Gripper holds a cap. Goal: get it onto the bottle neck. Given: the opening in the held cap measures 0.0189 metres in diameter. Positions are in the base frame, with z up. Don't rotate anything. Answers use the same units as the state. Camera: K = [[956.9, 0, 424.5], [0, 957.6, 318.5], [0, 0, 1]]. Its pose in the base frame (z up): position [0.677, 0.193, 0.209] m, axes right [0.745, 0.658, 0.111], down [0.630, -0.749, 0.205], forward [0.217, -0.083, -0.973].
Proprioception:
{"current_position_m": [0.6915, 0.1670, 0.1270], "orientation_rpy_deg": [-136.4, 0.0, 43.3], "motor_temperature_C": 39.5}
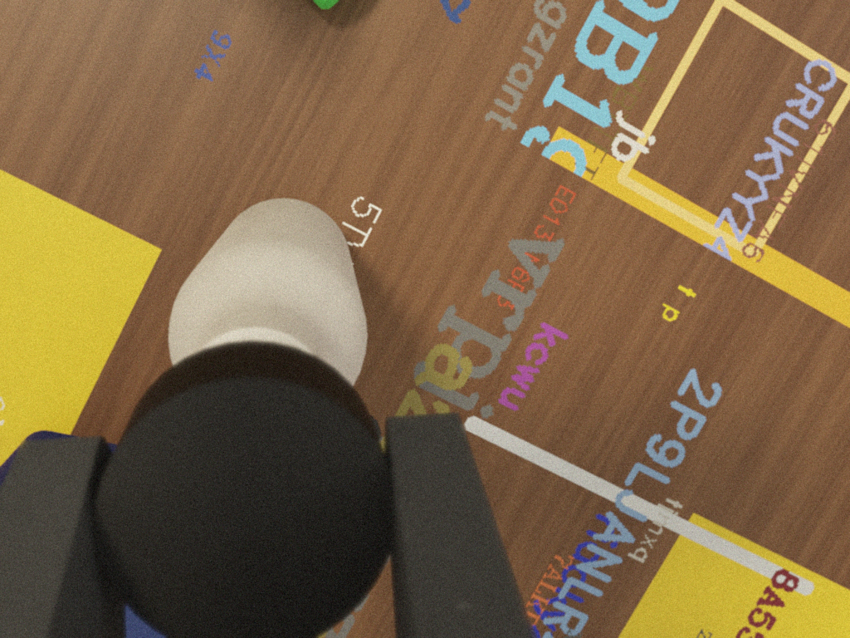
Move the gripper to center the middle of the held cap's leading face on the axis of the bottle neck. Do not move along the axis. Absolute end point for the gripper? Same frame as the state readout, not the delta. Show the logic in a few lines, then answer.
Now at [0.6915, 0.1670, 0.1270]
Move by [-0.0007, -0.0007, 0.0000]
x: 0.6915 - 0.0007 = 0.6908
y: 0.1670 - 0.0007 = 0.1663
z: 0.1270 + 0.0000 = 0.1270
So: [0.6908, 0.1663, 0.1270]
